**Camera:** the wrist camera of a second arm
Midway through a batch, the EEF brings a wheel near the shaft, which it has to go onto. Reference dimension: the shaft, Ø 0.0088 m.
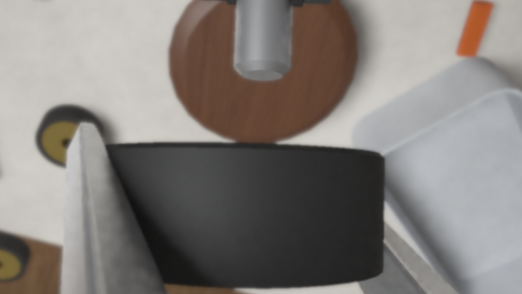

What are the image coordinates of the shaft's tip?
[261, 75]

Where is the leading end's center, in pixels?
[238, 152]

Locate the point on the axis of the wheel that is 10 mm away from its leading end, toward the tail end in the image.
[237, 215]

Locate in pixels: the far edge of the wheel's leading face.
[240, 158]

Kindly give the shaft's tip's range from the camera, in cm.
8.2 cm

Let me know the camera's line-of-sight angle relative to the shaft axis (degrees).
75

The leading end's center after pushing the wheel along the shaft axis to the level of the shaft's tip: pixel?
[241, 80]

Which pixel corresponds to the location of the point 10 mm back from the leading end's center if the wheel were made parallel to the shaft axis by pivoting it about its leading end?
[236, 215]

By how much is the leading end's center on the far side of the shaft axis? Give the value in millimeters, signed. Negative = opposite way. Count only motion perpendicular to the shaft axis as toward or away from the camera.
3.4

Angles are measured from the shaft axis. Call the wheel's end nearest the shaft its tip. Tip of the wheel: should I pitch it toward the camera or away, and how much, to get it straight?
Away, 3°

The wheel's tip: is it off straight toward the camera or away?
Toward, by 3°.

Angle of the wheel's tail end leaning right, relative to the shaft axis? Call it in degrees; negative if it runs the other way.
1
